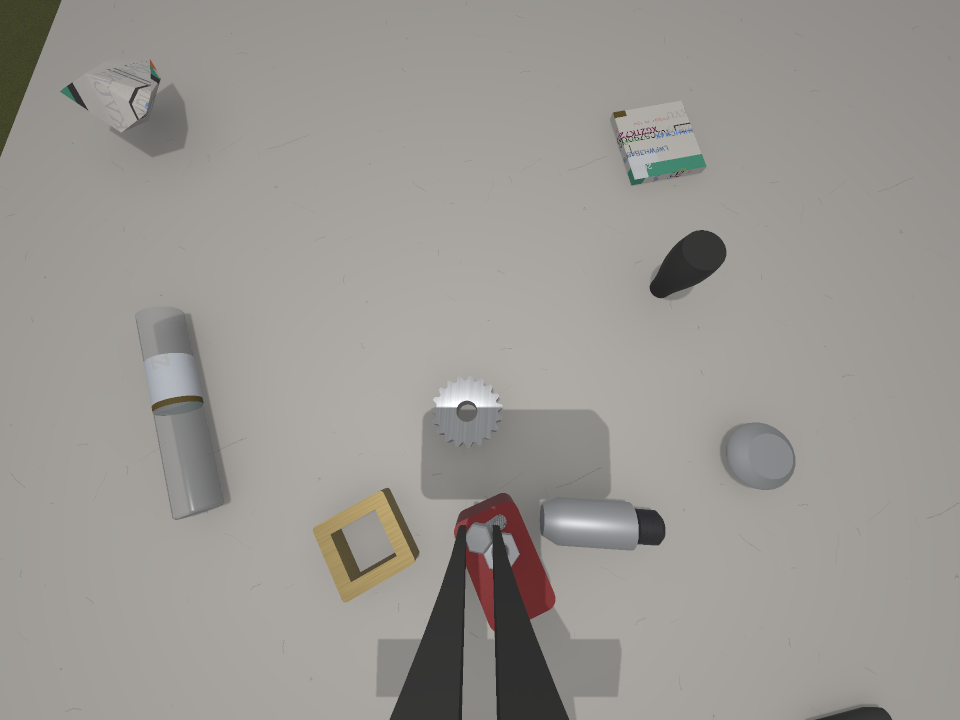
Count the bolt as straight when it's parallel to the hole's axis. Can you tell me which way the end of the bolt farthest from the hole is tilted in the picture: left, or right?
Left
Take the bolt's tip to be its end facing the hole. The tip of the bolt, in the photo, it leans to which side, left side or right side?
right
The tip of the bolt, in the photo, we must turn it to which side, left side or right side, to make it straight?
left
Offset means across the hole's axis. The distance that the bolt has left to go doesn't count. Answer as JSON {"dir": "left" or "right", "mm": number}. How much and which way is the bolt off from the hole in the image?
{"dir": "left", "mm": 1}
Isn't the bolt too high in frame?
Yes
